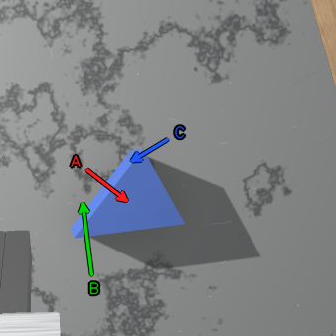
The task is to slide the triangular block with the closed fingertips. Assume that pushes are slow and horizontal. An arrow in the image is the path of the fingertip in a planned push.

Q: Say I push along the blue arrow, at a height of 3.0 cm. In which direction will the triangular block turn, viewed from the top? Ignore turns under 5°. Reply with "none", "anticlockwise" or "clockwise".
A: anticlockwise
